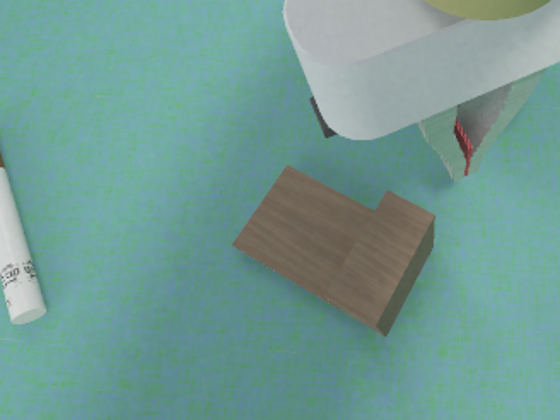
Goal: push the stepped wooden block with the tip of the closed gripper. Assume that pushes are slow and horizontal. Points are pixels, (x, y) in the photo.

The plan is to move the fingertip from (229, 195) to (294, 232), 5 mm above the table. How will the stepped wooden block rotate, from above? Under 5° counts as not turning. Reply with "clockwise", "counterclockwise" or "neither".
neither
